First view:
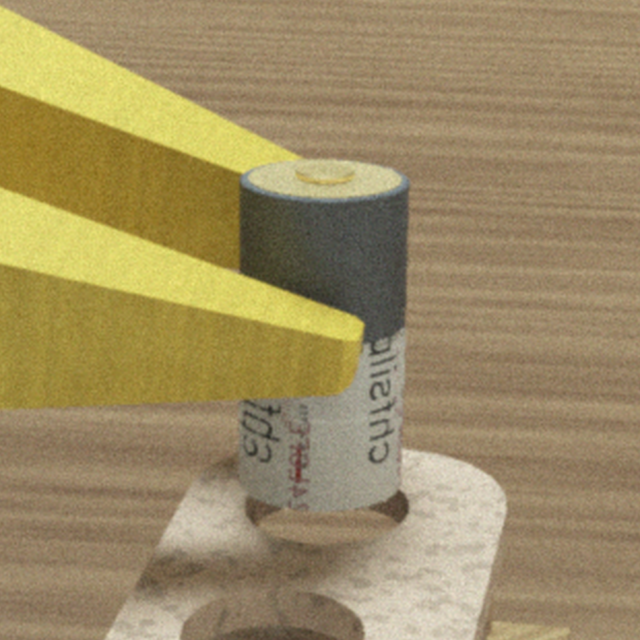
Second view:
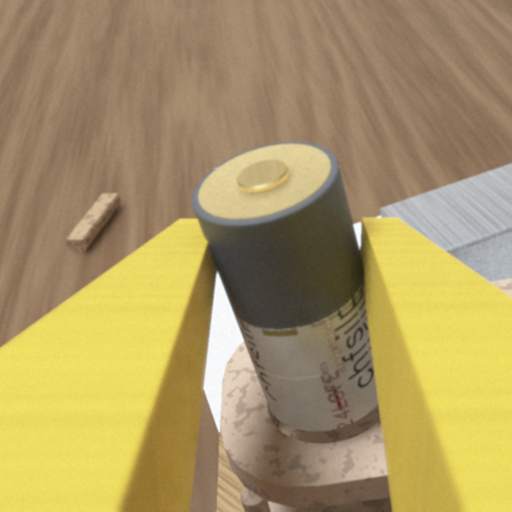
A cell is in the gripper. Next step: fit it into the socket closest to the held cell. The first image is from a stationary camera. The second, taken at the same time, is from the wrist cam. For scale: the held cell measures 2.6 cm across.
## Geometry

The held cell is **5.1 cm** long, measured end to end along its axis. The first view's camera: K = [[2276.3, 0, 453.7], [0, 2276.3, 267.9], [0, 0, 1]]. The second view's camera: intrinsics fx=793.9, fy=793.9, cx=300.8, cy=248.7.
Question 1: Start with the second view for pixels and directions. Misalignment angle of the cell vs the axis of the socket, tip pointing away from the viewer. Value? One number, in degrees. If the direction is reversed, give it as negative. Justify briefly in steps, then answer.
If it were straight, the cell would be seen about 46° from end-on
It's seen about 46° from end-on
Its top leans 46 - 46 = 0°
=> 0
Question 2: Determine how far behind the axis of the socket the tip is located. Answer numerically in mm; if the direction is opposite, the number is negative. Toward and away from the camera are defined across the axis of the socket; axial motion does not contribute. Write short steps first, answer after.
The second view: tip at [327, 383], socket at [328, 394]
The first view: tip at [320, 482], socket at [327, 505]
Let g be the gap along the axis, d the offset away from the second view's camera, and s the offset to the right in the second view
s ≈ 0.3 mm
In the second view it looks 2.3 mm out along the axis: 0.71 g + 0.7 d = 2.3
In the first view it looks -1.1 mm across the axis (right is positive): 0.99 d - 0.13 s = -1.1
Solving: g = 4.3 mm, d = -1.1 mm
=> -1.1
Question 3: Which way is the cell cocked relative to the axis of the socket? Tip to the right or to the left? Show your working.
Tip at [327, 383]
50 mm back along its center line: [263, 179]
If it were straight, that would be at [285, 173]
The difference has a component of 22.5 px to the left
At about 5.85 px/mm, that's 22.5 / 5.85 = 3.8 mm
Its top leans asin(3.8 / 50) = 4° that way, so its tip points to the right
=> Right
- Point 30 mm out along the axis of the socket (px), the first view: [328, 332]
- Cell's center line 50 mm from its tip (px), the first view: [325, 178]
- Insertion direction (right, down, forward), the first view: [-0.03, 0.94, 0.35]
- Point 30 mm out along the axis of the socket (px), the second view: [305, 282]
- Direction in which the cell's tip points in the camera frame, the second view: [0.24, 0.79, 0.56]
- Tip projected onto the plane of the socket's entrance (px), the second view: [330, 398]
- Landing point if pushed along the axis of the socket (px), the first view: [320, 506]
